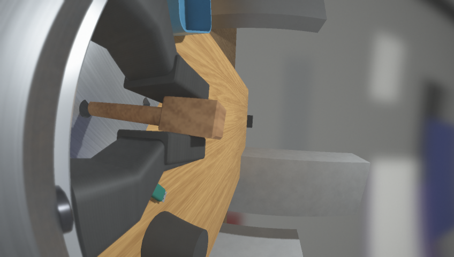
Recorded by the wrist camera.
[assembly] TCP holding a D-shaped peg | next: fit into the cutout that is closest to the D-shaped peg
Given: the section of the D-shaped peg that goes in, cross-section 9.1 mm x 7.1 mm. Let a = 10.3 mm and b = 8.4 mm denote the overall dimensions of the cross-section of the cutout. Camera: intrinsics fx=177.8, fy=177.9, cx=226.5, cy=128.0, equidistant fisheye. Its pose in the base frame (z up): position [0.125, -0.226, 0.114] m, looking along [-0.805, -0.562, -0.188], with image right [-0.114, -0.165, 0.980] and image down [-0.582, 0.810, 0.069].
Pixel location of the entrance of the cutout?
x=86, y=108
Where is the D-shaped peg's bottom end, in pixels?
x=94, y=107
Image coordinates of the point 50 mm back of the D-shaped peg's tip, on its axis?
x=168, y=115
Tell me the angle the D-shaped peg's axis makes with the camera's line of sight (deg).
36°
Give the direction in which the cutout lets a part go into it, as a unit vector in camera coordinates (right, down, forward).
[-0.98, -0.07, 0.19]
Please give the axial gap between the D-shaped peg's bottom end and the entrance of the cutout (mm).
5.1 mm
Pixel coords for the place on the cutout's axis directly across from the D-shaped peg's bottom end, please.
x=91, y=108
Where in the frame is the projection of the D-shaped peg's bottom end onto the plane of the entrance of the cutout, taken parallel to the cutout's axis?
x=89, y=107
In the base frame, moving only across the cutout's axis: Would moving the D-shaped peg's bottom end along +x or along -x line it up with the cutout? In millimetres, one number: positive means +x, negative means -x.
1.3
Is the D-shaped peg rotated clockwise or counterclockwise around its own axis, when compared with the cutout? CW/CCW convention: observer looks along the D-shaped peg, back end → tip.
counterclockwise
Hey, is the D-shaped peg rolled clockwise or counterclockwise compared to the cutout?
counterclockwise
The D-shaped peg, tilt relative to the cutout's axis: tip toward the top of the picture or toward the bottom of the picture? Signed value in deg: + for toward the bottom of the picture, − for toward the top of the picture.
-3
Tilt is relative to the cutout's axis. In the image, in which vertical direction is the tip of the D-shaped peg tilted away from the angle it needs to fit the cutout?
Up
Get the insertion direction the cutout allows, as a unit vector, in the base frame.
[0.00, 0.00, -1.00]
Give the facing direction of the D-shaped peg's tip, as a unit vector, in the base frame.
[0.03, -0.05, -1.00]
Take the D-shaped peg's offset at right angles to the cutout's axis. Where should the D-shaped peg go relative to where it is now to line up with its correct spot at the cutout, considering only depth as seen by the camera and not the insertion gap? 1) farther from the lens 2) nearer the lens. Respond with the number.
2
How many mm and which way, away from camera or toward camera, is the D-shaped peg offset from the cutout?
2.2 mm away from the camera.
